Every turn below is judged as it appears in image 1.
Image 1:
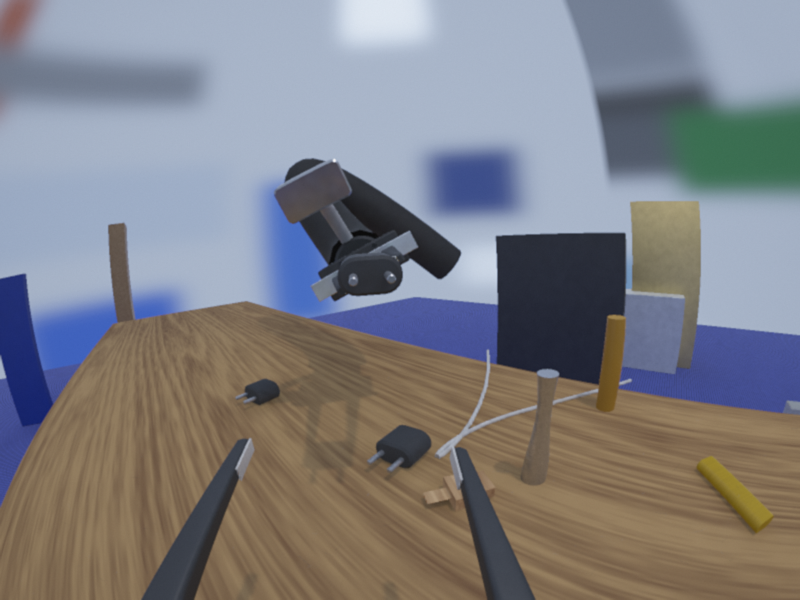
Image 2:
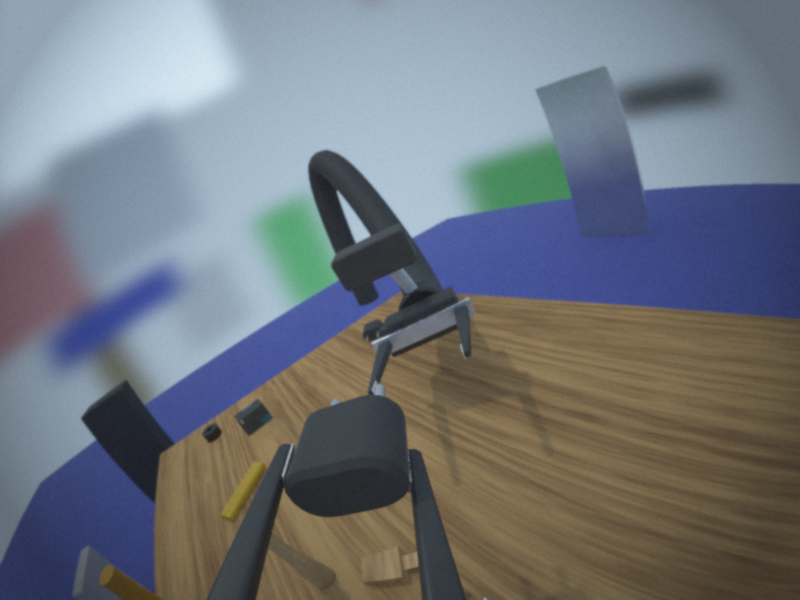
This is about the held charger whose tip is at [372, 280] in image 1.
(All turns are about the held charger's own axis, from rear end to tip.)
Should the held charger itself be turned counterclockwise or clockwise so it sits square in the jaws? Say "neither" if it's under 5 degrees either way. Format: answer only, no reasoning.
counterclockwise
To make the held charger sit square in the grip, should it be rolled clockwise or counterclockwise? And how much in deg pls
25 degrees counterclockwise
